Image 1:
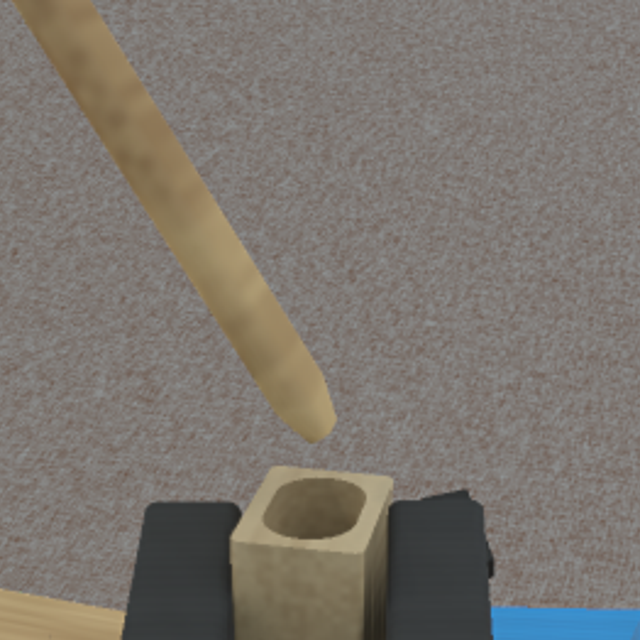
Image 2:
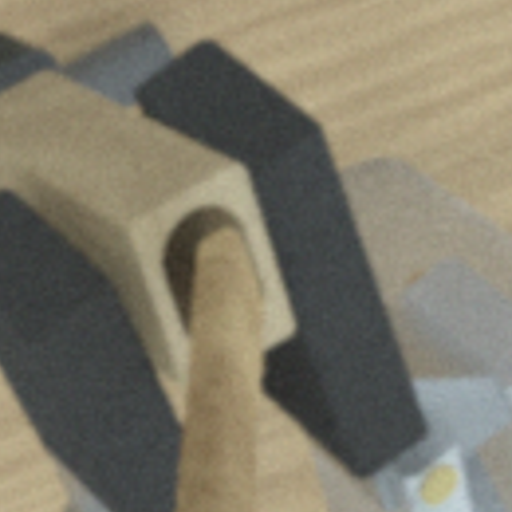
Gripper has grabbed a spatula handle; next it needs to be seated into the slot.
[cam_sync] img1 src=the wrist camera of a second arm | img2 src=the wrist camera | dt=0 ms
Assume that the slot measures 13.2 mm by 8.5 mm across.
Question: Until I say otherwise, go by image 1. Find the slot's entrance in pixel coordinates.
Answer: (315, 507)

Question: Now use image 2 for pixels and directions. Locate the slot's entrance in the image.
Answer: (214, 279)

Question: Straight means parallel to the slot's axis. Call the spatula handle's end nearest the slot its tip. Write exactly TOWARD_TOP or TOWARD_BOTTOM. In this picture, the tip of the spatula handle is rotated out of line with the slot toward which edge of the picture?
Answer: TOWARD_TOP

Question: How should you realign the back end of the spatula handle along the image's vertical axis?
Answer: Tilt it up

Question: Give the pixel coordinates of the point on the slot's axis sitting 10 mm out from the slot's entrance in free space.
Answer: (273, 313)

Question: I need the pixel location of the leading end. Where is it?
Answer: (232, 256)

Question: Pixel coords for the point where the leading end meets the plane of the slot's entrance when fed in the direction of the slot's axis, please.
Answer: (198, 238)

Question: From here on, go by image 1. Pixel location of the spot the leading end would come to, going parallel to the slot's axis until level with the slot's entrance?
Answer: (322, 488)

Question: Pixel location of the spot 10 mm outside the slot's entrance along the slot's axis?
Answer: (315, 403)

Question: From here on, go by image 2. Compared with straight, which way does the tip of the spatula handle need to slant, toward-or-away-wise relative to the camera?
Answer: Toward the camera

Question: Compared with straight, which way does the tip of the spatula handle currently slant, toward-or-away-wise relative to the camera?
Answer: Away from the camera

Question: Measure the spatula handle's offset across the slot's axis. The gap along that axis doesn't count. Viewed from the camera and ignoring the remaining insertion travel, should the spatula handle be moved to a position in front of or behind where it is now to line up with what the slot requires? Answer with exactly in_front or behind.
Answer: behind

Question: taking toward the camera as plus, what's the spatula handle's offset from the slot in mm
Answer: +3.3 mm

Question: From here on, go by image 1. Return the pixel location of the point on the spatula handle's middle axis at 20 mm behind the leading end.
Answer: (201, 238)

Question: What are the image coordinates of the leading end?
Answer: (323, 431)

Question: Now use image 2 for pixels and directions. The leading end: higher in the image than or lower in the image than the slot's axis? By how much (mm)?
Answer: 2.4 mm higher

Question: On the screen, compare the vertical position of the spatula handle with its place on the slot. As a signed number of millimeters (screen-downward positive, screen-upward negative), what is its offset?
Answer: -2.4 mm
